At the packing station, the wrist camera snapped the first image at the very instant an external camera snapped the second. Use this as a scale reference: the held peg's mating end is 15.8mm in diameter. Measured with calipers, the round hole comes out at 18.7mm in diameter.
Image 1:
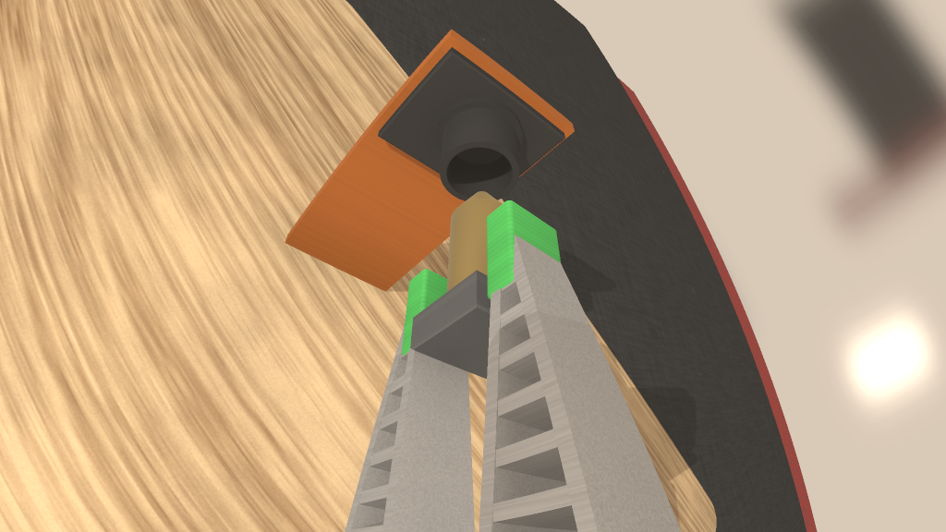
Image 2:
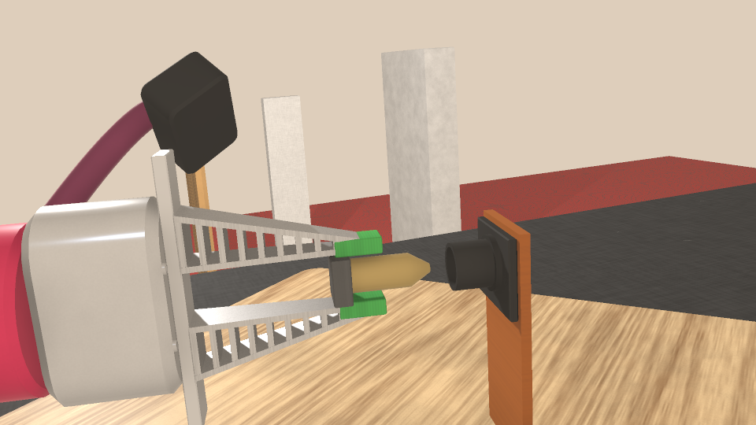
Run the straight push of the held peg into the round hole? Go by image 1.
Yes. It's lined up and straight, so slide it straight in.
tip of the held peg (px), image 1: (481, 197)
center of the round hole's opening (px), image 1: (479, 174)
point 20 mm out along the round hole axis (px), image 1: (479, 224)
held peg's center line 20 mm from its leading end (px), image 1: (482, 253)
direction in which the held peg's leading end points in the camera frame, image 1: [0.01, -0.76, 0.64]
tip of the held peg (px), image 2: (429, 267)
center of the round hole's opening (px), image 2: (450, 266)
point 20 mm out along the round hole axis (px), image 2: (408, 271)
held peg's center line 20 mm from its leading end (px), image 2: (386, 272)
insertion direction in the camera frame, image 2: [0.99, -0.09, 0.13]
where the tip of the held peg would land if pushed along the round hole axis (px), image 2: (450, 265)
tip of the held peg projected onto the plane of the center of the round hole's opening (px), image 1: (481, 172)
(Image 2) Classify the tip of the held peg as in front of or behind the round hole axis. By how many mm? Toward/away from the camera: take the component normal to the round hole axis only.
0.3 mm in front
